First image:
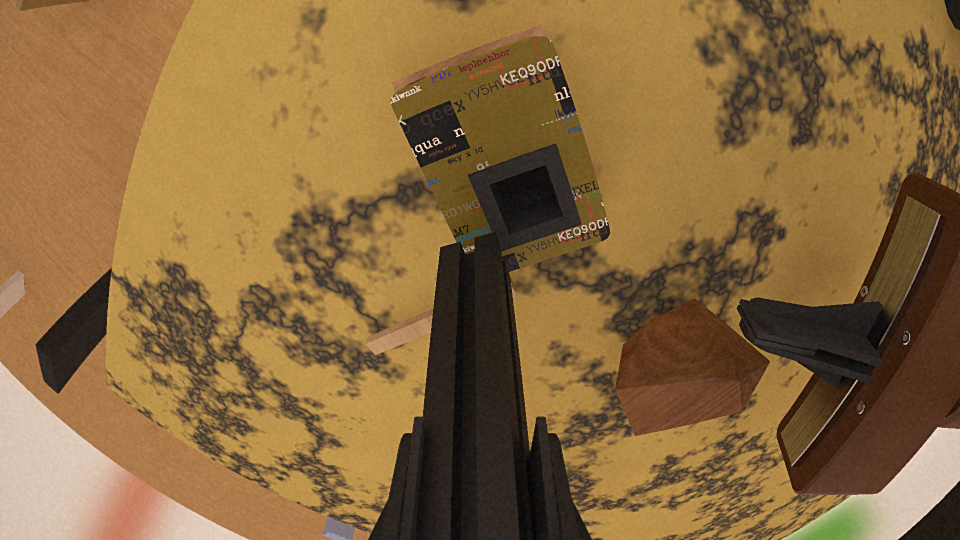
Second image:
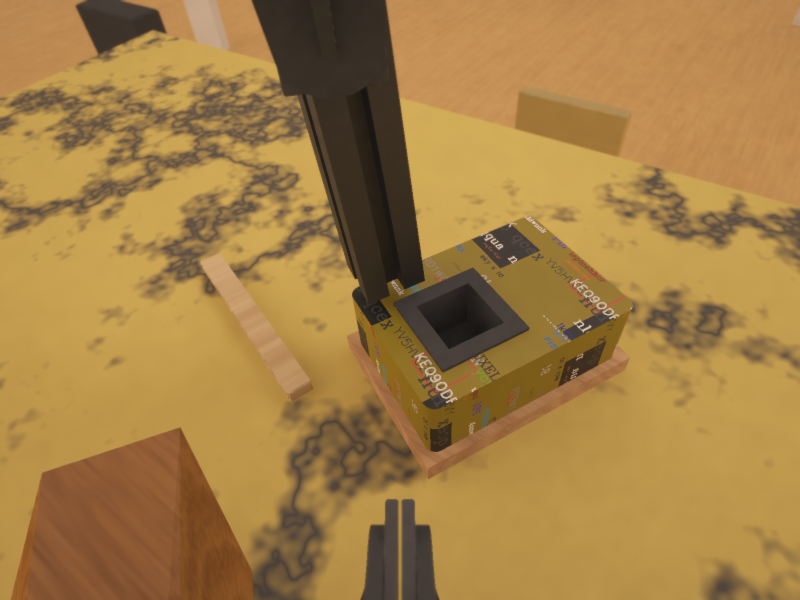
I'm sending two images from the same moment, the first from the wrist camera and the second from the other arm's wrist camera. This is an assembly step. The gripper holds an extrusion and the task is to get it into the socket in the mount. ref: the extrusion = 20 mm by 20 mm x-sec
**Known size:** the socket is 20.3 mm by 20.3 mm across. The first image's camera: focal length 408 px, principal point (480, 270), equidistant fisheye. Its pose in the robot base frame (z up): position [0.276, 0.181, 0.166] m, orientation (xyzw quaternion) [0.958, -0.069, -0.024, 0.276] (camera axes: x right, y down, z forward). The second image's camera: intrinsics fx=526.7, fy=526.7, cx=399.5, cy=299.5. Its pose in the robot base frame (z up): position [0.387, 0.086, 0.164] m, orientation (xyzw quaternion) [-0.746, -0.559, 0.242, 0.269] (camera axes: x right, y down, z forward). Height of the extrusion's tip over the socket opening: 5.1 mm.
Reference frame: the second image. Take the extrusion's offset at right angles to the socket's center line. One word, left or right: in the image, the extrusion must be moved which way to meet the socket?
right

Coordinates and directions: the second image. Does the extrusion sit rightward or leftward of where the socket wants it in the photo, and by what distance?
Leftward, 23.6 mm

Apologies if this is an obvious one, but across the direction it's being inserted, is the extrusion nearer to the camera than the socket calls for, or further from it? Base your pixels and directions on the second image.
further

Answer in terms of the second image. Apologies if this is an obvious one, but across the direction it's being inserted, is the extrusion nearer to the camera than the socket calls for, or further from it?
further

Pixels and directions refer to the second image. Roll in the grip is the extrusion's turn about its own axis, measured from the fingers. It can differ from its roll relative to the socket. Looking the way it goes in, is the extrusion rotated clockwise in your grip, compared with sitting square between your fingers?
No

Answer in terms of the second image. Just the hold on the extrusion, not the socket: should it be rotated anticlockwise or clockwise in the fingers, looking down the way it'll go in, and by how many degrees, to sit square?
Clockwise, 17°

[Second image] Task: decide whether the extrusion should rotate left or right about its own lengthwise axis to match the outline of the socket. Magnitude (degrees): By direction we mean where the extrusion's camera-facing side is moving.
Right, 4°

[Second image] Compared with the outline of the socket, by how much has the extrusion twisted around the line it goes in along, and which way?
Clockwise, 4°.

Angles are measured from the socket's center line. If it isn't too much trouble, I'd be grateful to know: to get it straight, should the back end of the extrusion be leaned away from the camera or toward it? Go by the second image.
Away

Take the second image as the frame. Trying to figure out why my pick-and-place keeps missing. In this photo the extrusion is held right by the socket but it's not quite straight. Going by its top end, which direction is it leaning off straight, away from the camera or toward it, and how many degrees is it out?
Toward the camera, 2°

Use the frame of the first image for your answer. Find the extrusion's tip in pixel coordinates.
(476, 262)

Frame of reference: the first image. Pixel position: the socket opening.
(527, 200)

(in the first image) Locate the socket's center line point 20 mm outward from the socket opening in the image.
(533, 226)

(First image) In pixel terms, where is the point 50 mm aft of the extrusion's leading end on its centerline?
(477, 370)

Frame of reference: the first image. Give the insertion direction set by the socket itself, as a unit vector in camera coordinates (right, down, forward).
[0.01, -0.53, 0.85]

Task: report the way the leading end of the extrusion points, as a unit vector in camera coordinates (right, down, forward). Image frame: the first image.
[-0.02, -0.59, 0.81]

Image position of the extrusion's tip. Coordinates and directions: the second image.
(385, 273)

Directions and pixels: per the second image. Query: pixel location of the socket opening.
(459, 314)

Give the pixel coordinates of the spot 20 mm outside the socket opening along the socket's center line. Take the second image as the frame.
(460, 269)

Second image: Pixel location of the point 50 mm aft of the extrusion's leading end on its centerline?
(356, 143)

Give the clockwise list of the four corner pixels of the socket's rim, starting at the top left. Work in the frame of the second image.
(416, 306), (468, 283), (504, 322), (449, 349)

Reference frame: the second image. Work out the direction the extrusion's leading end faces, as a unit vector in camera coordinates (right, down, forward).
[0.13, 0.64, 0.75]

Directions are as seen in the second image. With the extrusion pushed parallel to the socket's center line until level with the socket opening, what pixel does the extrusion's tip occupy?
(386, 283)

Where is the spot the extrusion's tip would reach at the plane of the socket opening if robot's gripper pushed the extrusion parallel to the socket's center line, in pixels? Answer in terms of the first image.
(476, 254)

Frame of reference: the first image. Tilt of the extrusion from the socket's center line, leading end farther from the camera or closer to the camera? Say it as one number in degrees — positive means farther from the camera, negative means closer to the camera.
-4
